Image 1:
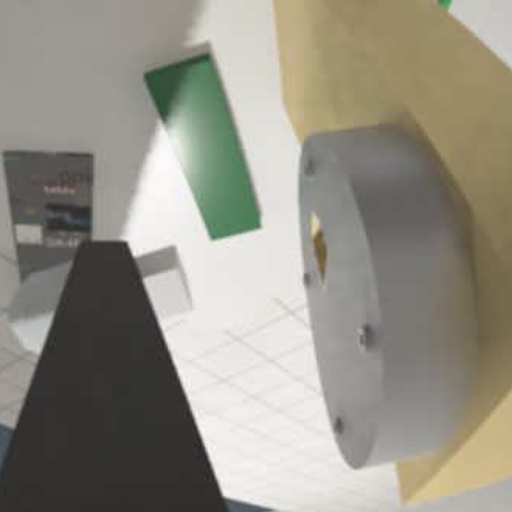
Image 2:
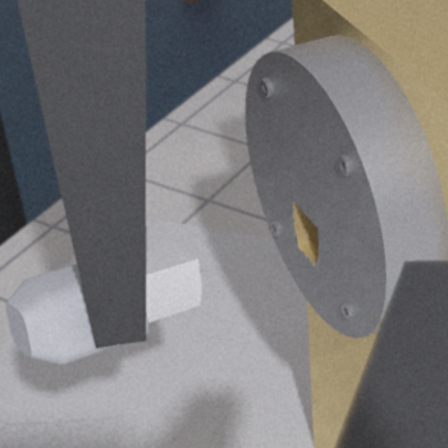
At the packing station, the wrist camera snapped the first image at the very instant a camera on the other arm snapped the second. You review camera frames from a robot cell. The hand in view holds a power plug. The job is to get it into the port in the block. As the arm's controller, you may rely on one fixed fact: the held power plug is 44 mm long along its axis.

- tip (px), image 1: x=183, y=273
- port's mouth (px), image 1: x=319, y=247
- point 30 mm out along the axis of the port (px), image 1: x=198, y=265
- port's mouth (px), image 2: x=306, y=235
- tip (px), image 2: x=189, y=275
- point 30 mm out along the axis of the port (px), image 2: x=201, y=271
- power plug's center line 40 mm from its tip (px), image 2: x=36, y=324
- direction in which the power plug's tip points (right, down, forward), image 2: [0.77, -0.29, 0.57]
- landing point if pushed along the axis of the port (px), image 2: x=307, y=234
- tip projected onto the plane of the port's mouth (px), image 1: x=320, y=252
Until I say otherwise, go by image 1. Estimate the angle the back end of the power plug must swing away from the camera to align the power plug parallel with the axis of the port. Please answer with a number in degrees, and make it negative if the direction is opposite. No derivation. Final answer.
-1
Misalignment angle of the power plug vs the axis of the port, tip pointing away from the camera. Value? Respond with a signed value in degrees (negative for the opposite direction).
-1
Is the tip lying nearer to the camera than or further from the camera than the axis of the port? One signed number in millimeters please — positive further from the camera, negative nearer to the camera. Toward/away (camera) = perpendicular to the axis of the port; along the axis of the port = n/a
0
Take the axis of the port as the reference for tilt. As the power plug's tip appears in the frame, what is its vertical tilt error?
Tip tilted up
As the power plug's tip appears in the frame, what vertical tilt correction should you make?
Tip tilted down
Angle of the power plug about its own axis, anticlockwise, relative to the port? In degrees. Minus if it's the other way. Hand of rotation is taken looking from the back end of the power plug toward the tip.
14
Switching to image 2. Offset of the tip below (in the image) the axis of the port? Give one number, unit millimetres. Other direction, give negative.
0
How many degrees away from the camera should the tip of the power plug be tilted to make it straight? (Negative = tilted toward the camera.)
-9°
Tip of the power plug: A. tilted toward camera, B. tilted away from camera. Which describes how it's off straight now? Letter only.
B
